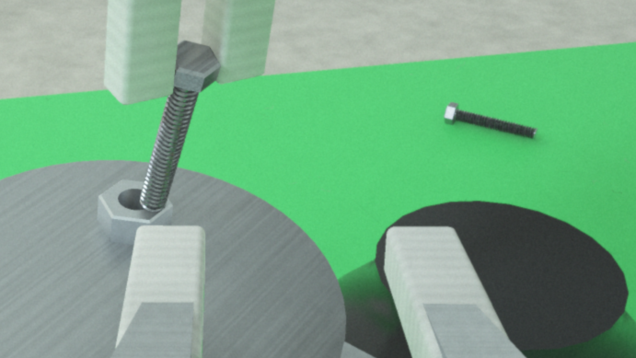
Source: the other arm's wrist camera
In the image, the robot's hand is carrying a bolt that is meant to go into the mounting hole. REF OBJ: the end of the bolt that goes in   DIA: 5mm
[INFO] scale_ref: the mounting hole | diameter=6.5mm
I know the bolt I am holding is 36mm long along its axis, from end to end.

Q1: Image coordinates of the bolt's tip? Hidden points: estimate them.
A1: (152,202)
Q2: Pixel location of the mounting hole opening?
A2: (135,199)
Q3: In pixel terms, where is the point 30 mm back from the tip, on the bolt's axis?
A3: (186,81)
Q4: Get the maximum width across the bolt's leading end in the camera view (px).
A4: 27 px
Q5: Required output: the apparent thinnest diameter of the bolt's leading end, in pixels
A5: 20 px
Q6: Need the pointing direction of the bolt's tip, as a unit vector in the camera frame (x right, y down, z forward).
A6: [-0.22, 0.67, 0.71]
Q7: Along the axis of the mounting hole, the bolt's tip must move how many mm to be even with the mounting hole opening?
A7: 0.7 mm
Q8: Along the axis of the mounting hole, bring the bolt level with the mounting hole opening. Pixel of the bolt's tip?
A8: (152,205)
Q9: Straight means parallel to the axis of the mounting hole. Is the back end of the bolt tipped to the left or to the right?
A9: right
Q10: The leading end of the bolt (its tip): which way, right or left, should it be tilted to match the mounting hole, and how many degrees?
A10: Right, 7°
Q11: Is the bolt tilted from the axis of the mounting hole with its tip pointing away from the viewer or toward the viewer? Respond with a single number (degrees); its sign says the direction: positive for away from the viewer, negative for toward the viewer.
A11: 11
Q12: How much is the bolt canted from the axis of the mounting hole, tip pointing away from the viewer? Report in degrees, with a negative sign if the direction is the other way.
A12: 11
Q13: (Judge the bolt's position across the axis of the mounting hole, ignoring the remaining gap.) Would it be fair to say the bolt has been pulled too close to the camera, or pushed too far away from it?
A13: pulled
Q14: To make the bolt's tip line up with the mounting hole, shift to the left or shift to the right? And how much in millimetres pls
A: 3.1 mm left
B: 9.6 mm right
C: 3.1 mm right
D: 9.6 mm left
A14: A
